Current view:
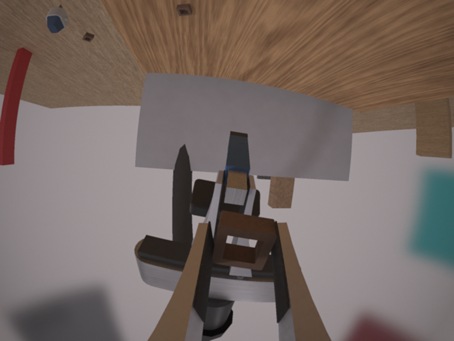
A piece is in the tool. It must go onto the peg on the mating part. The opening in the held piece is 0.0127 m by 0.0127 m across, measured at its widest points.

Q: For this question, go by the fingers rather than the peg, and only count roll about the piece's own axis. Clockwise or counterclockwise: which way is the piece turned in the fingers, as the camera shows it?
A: clockwise
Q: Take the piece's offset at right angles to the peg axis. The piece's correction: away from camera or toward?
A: Away from the camera.
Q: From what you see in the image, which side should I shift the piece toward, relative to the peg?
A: The left
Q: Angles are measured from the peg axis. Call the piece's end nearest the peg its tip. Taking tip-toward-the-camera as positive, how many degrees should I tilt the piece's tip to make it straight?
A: 8 degrees
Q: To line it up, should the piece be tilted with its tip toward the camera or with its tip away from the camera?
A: Tilt it 8° with its tip toward the camera.
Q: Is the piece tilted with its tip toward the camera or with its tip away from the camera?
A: It's tilted 8° with its tip away from the camera.
